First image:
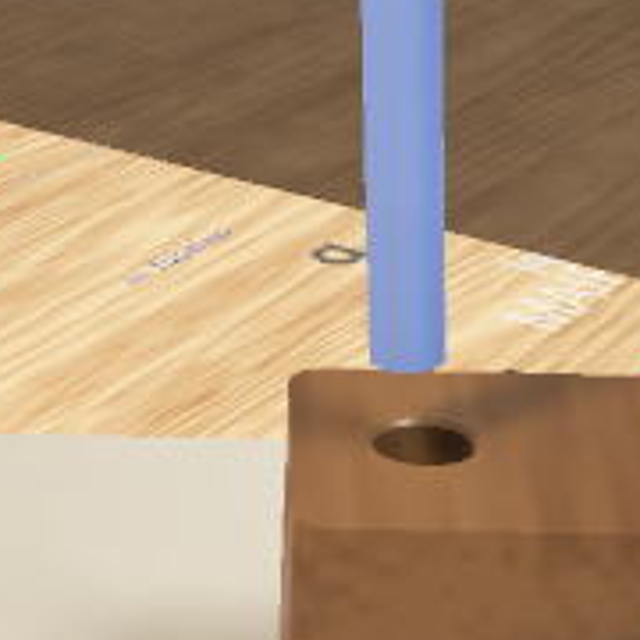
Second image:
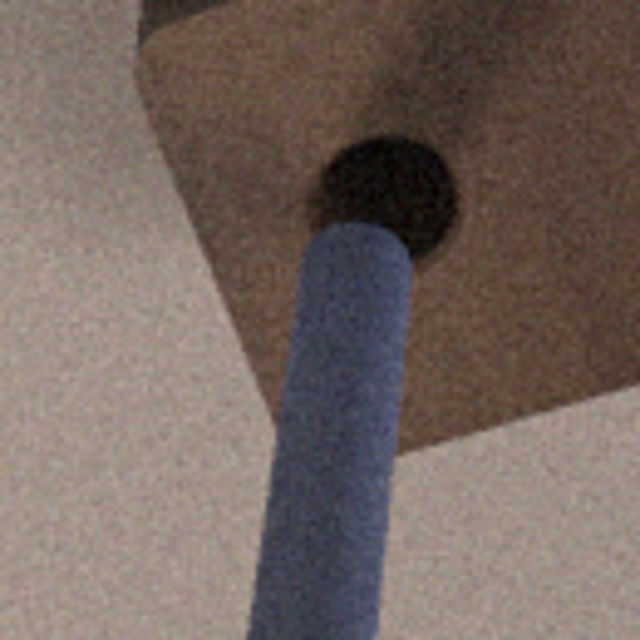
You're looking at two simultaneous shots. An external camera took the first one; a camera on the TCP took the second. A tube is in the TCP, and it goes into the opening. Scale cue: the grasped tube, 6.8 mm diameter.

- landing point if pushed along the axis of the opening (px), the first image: [403, 438]
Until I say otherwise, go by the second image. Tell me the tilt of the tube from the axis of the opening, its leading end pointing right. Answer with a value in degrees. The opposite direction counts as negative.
3.9
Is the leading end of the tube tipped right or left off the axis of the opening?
right
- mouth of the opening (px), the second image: [385, 207]
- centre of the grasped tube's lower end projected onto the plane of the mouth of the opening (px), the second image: [354, 208]
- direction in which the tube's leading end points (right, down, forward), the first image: [-0.01, 0.93, 0.36]
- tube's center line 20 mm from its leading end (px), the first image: [404, 142]
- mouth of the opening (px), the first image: [424, 441]
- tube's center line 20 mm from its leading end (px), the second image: [333, 455]
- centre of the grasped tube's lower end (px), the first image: [407, 358]
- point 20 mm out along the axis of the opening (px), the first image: [436, 231]
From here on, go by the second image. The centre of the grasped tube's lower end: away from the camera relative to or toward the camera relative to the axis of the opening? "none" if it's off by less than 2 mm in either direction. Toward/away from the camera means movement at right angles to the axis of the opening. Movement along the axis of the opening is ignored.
none
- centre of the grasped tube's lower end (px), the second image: [355, 272]
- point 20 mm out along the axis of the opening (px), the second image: [390, 379]
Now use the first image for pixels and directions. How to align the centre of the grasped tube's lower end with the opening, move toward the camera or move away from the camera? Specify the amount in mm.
0 mm
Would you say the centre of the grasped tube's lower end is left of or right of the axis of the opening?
left
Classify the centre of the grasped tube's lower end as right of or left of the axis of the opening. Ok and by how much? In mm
2 mm left
